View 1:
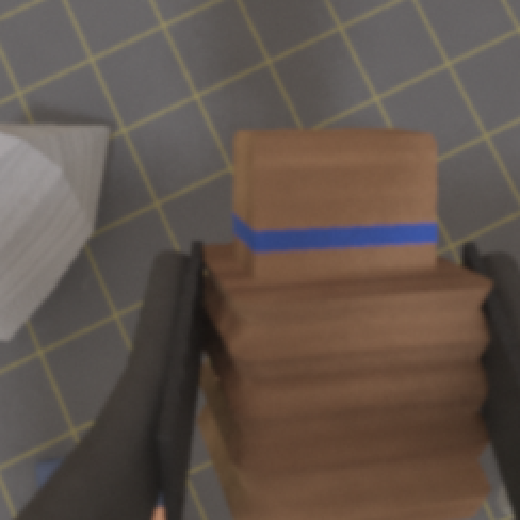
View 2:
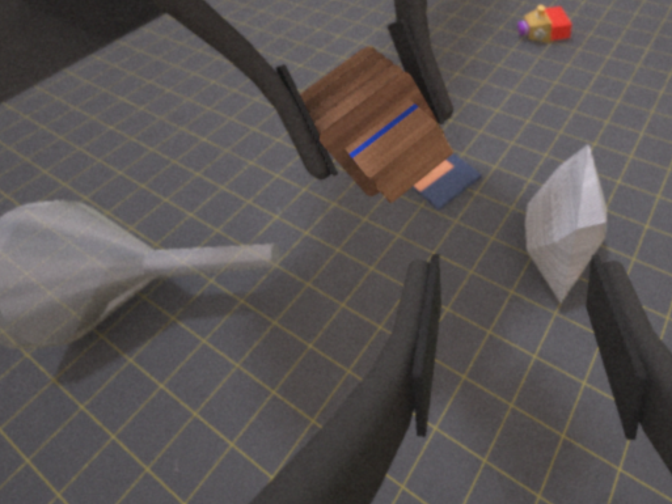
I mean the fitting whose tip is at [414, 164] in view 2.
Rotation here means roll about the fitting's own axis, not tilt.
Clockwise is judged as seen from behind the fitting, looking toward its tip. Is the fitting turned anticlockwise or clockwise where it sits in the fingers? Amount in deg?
15.2° clockwise
